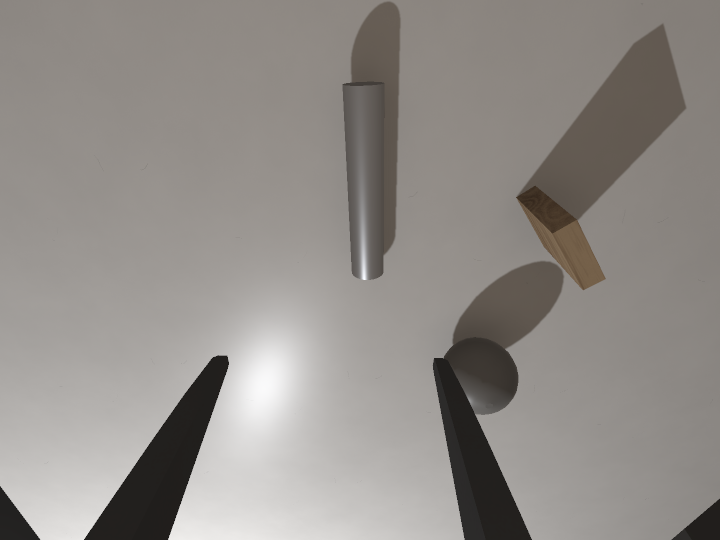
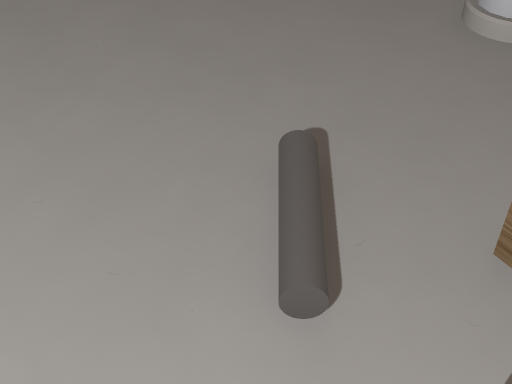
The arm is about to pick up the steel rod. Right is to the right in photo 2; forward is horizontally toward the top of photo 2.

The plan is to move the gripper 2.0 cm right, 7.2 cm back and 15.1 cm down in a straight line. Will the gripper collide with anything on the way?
No.
